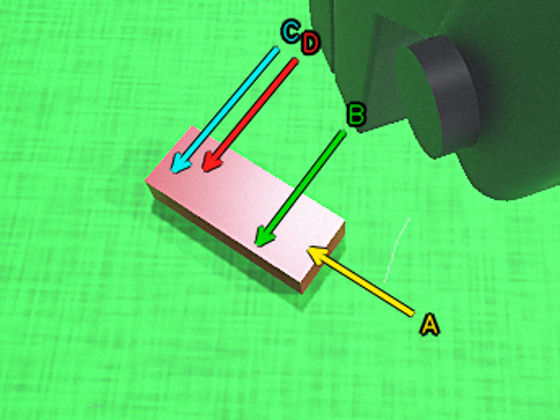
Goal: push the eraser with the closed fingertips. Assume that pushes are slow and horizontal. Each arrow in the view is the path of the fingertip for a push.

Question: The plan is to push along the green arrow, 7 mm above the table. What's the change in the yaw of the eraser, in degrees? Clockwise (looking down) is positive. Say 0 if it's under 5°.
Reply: 41
